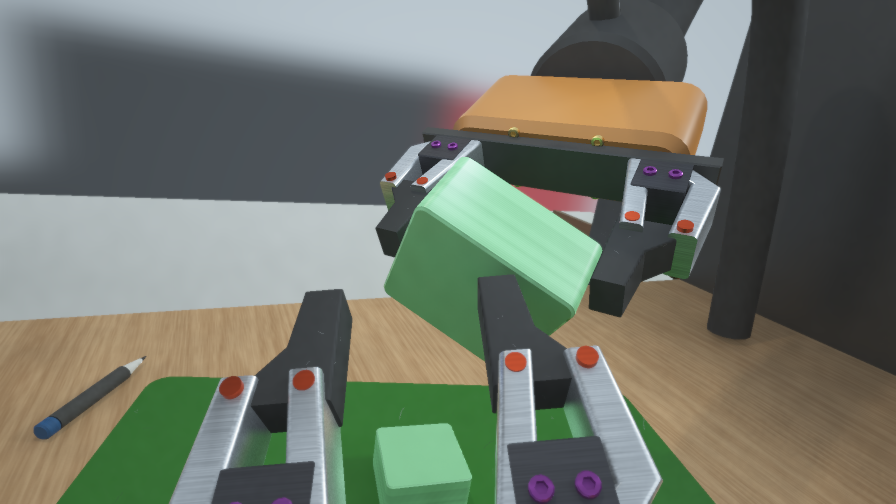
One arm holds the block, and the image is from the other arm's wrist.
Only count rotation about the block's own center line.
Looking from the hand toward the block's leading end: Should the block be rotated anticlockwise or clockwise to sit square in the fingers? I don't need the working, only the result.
Clockwise

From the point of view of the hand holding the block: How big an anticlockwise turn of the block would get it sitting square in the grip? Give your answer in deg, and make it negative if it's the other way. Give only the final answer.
-31
